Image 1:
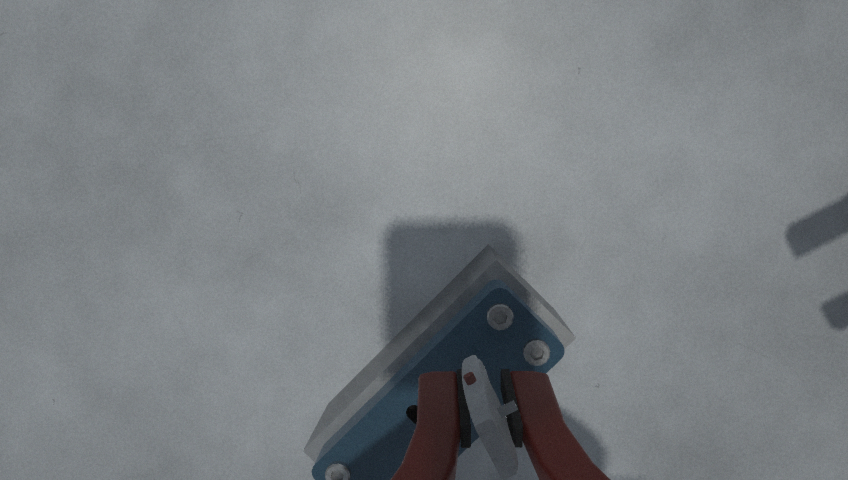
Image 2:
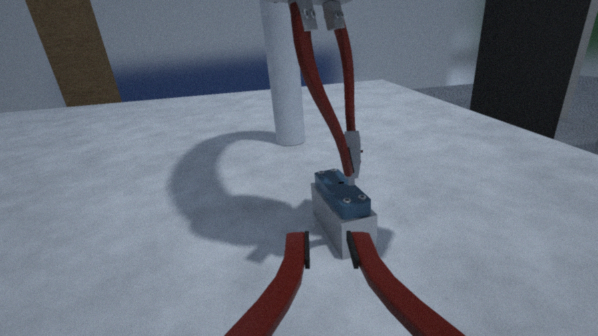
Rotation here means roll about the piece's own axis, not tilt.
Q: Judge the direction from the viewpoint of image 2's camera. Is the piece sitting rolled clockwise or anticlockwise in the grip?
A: anticlockwise

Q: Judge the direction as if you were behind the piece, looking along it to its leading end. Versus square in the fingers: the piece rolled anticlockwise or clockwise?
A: anticlockwise

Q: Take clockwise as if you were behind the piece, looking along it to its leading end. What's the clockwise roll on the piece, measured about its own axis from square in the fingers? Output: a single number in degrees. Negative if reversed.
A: -27

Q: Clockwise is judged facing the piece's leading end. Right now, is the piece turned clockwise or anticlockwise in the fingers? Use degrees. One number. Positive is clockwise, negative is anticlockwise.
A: +27
